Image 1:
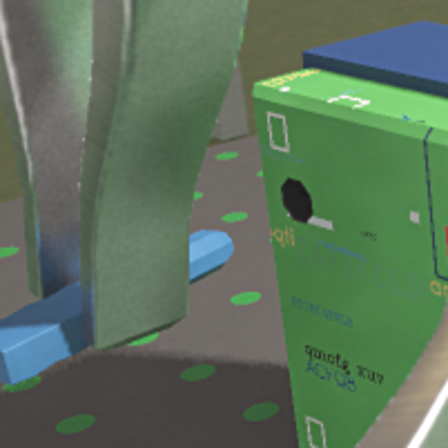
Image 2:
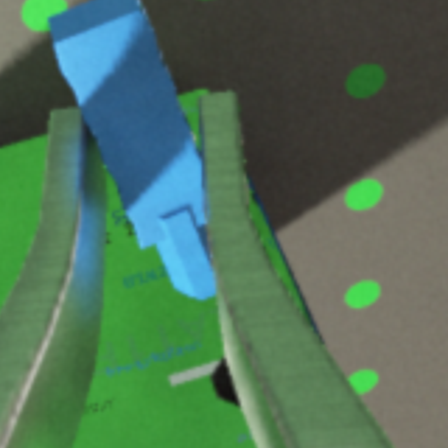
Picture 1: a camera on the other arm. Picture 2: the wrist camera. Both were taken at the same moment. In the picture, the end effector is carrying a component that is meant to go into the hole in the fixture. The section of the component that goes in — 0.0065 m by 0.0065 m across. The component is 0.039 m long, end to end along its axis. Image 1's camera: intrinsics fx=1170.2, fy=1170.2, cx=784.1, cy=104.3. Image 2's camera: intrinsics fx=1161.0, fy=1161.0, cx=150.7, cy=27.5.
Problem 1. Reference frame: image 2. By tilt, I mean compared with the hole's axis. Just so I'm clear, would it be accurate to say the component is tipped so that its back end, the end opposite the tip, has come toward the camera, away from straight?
No
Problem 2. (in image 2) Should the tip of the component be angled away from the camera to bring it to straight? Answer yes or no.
yes
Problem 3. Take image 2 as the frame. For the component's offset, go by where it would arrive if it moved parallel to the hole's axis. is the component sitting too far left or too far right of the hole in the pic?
too far left
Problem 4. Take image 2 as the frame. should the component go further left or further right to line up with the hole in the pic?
further right
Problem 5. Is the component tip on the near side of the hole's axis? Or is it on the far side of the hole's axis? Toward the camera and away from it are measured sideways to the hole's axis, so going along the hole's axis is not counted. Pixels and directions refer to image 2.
Far side
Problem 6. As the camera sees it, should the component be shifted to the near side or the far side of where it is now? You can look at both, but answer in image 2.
the near side
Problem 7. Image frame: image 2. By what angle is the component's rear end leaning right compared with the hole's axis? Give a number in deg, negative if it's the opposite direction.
-7
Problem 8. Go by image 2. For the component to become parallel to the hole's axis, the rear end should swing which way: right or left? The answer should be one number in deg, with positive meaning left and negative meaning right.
-7
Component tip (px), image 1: (223, 243)
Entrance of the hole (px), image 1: (296, 200)
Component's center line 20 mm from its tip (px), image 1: (112, 298)
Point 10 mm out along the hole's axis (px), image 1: (246, 219)
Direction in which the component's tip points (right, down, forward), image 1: [0.42, -0.31, 0.85]
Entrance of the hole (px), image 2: (245, 377)
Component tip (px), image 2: (205, 283)
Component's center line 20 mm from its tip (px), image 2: (152, 156)
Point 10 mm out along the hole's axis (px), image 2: (232, 322)
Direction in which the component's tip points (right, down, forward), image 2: [0.30, 0.79, 0.53]
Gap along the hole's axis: 16 mm
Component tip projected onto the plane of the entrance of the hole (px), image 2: (226, 371)
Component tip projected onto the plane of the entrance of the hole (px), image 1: (305, 211)
